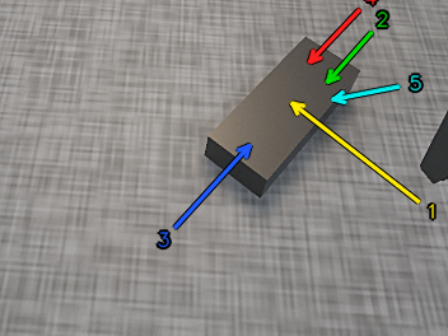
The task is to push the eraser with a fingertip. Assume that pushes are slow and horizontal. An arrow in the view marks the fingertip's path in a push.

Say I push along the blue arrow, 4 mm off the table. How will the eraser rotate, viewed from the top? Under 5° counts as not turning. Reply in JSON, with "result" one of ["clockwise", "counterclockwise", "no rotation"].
{"result": "no rotation"}
